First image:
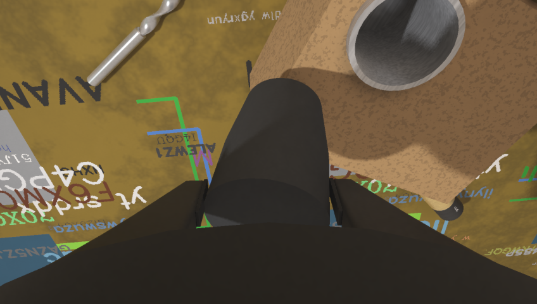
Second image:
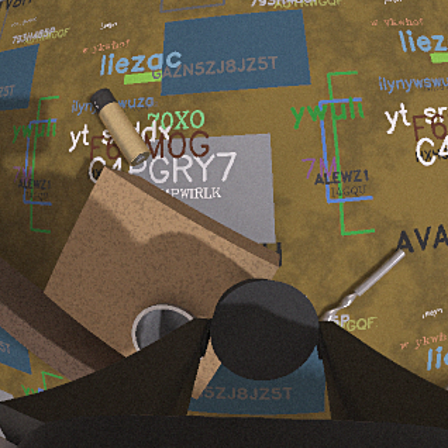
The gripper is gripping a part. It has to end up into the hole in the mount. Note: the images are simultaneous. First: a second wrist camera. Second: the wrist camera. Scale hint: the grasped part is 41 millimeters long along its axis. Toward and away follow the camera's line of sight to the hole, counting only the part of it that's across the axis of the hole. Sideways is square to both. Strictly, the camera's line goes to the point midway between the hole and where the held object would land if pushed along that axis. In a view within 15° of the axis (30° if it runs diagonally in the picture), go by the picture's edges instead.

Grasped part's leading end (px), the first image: (283, 108)
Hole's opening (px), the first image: (405, 41)
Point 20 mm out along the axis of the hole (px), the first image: (430, 76)
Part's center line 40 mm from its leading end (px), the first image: (266, 216)
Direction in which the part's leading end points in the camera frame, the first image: [0.14, -0.74, 0.66]
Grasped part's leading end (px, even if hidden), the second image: (251, 309)
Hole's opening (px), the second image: (167, 340)
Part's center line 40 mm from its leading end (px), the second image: (265, 331)
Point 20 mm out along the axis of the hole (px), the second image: (150, 356)
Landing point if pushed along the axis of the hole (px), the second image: (251, 307)
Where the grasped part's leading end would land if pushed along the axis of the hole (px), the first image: (282, 101)
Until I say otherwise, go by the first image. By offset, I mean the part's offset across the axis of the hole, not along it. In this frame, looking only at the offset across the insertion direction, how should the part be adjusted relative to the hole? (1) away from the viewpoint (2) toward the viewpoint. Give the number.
2
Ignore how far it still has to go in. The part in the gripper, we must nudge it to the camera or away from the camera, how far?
To the camera, 3.2 mm.
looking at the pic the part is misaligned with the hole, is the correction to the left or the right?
to the right
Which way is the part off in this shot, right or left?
It's off to the left.
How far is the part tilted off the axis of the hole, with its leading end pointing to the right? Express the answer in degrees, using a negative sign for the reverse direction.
13
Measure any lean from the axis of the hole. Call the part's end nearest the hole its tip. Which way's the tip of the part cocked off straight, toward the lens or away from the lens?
Toward
